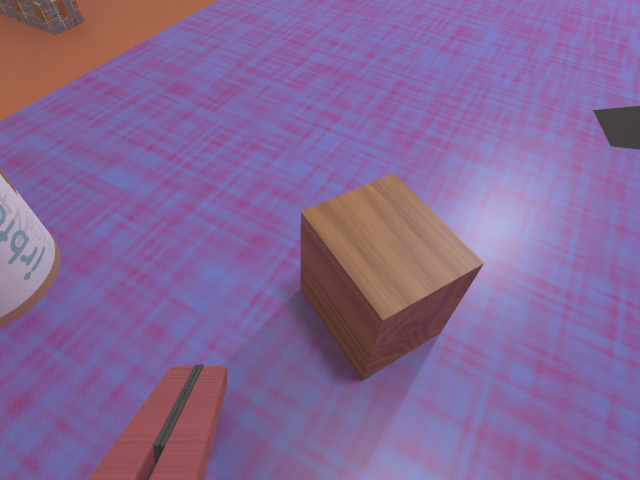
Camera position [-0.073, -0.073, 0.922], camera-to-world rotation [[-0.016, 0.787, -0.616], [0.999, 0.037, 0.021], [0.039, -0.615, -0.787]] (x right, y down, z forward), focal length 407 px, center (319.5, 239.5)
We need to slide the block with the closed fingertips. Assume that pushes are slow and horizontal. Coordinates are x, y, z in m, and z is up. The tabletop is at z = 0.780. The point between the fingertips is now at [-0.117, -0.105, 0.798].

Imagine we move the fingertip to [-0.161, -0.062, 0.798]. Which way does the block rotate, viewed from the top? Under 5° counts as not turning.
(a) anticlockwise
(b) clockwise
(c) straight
b
